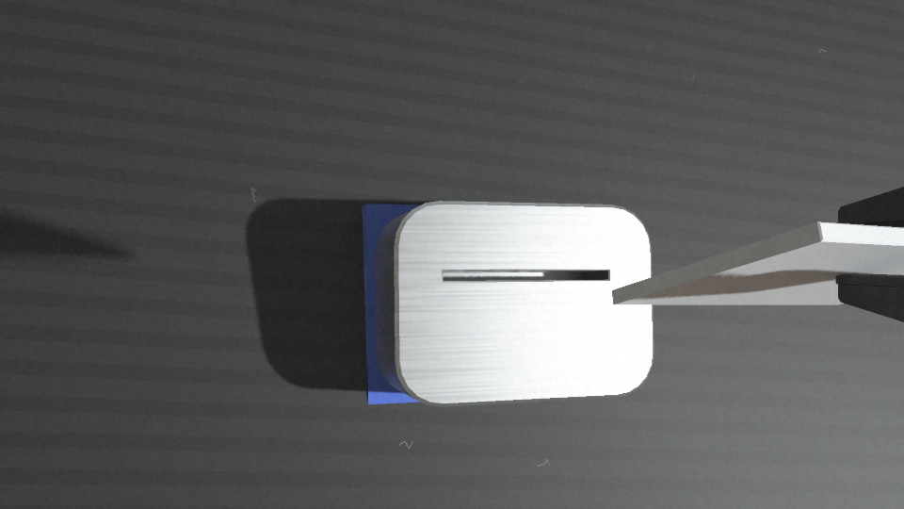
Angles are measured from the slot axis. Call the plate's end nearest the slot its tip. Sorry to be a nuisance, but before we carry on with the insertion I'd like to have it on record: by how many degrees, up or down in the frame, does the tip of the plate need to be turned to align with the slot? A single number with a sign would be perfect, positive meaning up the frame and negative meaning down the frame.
+11°

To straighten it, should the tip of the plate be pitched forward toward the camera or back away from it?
The tip should be pitched back away from the camera.

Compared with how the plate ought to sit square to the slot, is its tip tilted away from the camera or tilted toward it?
Toward it

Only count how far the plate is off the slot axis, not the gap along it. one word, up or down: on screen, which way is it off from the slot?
down

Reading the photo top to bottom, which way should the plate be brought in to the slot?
Toward the top
